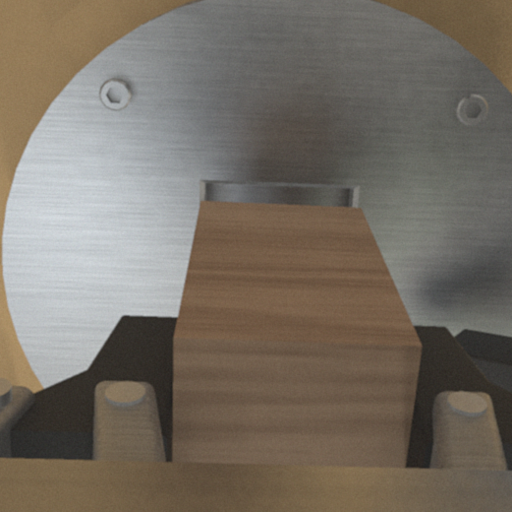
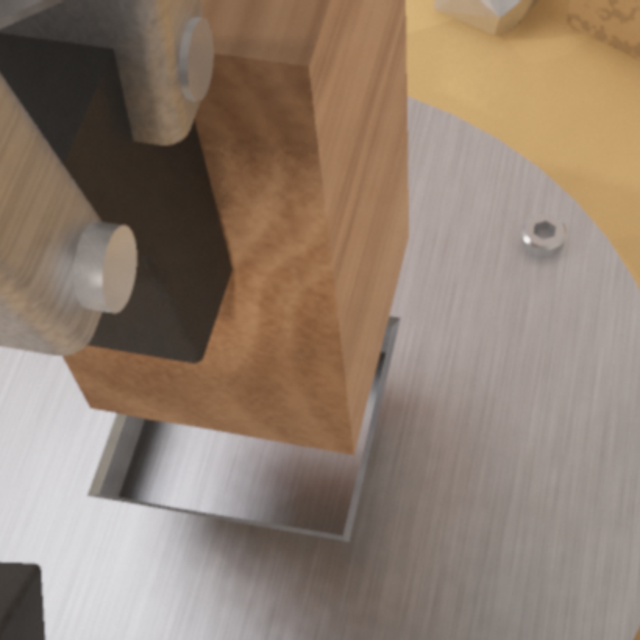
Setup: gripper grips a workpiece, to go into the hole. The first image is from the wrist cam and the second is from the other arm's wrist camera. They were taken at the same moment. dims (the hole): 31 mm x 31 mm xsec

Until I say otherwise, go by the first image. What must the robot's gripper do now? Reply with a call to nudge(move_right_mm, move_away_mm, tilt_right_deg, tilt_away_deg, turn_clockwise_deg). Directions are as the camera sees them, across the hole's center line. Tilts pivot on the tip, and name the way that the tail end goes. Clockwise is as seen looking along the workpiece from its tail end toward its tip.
nudge(0.1, 3.2, -1, 0, -1)
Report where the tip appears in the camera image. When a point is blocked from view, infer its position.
(276, 278)
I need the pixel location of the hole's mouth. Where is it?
(276, 257)
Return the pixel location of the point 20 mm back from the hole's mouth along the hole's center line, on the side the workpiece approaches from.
(277, 296)
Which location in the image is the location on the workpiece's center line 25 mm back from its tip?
(282, 340)
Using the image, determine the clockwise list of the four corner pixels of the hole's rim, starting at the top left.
(204, 184), (354, 190), (343, 324), (202, 320)
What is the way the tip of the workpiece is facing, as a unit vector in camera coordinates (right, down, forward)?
[-0.04, -0.35, 0.93]
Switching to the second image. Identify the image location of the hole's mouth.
(250, 403)
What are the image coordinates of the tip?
(255, 319)
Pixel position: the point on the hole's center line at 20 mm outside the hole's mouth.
(225, 311)
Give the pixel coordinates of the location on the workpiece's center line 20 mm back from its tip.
(228, 201)
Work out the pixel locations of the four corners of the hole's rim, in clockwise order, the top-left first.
(168, 288), (392, 322), (342, 532), (96, 490)
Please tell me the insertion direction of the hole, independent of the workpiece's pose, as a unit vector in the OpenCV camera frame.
[0.02, 0.46, 0.89]
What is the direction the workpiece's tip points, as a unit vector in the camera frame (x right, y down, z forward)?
[0.02, 0.44, 0.90]
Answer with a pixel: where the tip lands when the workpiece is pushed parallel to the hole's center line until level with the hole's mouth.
(275, 405)
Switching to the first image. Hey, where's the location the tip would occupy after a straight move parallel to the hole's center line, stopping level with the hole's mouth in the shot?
(275, 243)
